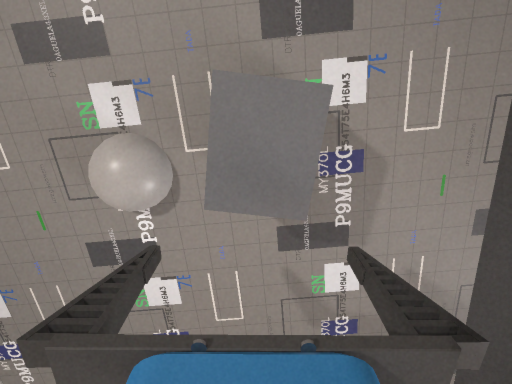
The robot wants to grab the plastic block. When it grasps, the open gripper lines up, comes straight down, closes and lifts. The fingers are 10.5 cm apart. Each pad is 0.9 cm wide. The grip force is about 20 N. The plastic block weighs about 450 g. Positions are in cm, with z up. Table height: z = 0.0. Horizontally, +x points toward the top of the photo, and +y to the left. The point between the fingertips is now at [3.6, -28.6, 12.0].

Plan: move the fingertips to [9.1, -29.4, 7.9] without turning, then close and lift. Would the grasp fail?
No
